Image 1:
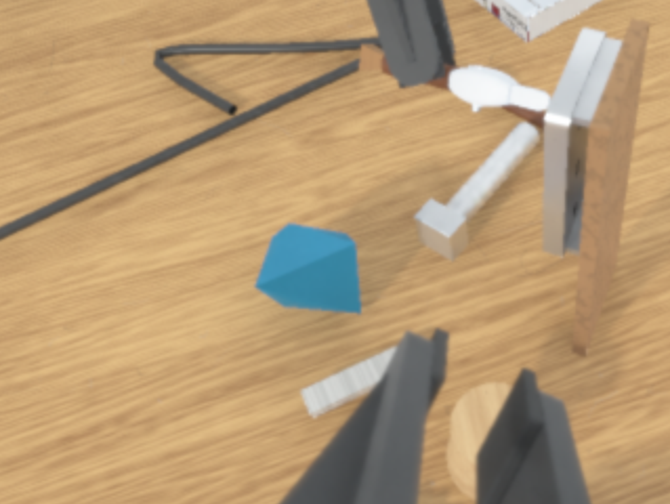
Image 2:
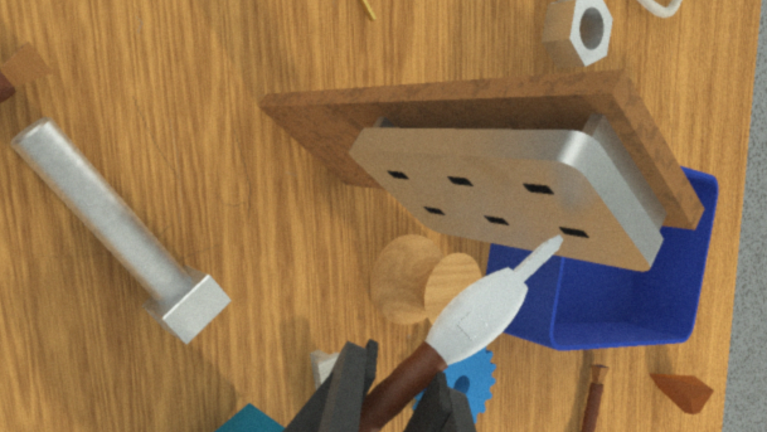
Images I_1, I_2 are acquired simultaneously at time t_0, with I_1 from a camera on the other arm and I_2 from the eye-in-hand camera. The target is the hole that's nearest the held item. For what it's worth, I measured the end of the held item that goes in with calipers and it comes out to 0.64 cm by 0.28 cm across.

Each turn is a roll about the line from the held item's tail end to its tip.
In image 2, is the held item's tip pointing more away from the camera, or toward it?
away
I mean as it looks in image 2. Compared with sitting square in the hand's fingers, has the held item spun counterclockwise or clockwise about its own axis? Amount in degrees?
counterclockwise, 2°
